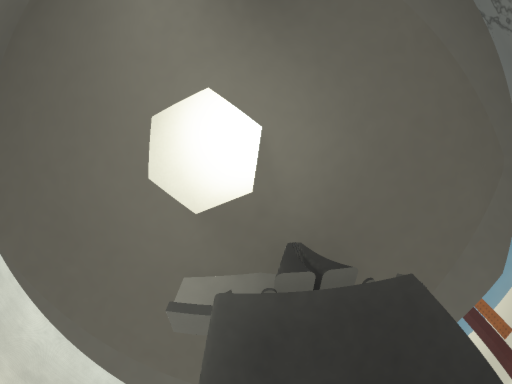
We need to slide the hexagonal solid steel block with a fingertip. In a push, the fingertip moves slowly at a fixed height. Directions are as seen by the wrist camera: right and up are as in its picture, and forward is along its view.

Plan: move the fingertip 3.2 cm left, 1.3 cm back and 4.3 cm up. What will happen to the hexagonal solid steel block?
It slides along with almost no turn.

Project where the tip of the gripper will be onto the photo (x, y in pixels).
(229, 172)

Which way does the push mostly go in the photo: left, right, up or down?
up

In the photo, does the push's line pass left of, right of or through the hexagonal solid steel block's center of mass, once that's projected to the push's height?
Through it

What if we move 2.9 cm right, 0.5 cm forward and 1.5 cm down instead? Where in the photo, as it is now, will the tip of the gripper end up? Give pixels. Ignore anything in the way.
(337, 272)

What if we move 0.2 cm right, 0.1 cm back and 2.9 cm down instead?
(294, 301)

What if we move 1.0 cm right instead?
(309, 254)
